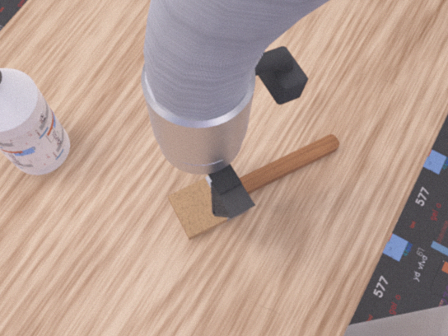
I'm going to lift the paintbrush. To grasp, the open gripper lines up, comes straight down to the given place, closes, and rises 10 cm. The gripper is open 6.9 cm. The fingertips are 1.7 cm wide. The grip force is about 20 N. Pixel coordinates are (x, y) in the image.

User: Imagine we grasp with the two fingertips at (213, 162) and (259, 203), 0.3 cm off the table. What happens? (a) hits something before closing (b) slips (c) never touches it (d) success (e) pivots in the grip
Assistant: d
